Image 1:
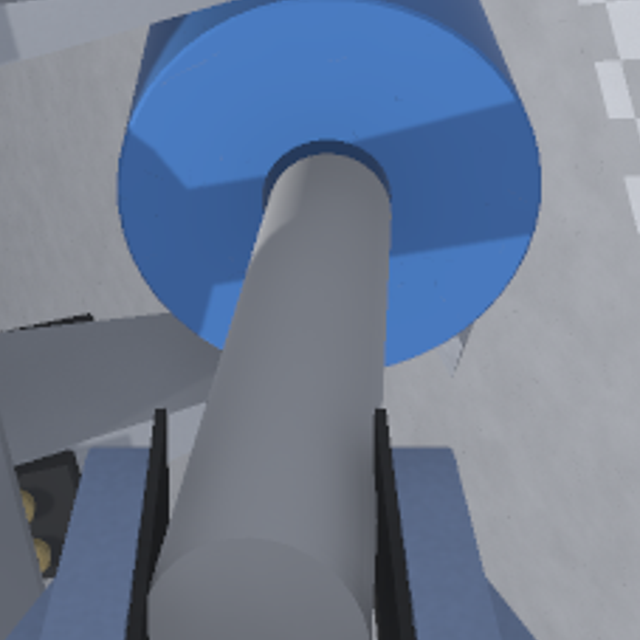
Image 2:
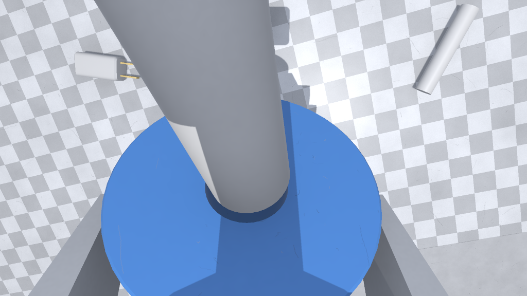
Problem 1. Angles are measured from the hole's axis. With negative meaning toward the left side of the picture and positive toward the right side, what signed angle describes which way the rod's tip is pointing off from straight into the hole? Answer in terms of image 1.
+5°

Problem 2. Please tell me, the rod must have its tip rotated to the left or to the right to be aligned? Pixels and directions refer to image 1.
To the left.

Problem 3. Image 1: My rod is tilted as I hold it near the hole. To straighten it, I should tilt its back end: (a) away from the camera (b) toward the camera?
a
